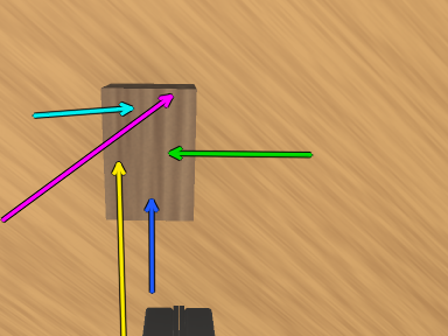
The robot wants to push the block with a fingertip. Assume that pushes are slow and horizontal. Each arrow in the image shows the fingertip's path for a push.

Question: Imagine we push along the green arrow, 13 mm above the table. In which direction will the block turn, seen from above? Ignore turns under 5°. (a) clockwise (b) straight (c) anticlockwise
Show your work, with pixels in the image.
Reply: The push goes from (310, 154) to (170, 153).
In the image, it goes mostly left.
The center of mass is at (151, 150).
The push's line passes through the center of mass.
Pushing left, through the center of mass, slides it with almost no turn.
Answer: b
